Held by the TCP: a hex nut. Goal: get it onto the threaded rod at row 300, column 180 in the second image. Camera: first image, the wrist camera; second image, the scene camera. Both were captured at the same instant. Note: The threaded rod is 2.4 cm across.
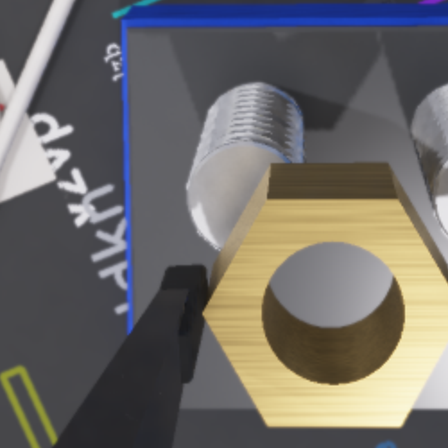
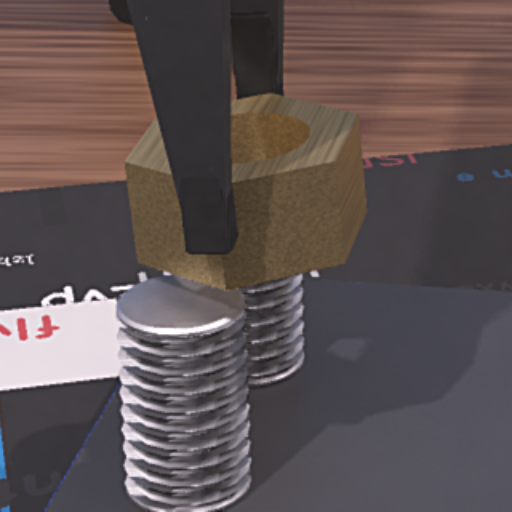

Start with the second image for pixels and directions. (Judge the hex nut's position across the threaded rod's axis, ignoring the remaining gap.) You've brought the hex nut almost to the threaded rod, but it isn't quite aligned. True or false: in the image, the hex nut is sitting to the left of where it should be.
False
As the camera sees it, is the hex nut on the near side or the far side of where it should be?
the far side
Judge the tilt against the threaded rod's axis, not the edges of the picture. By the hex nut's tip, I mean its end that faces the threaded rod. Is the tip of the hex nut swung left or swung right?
It's swung right.
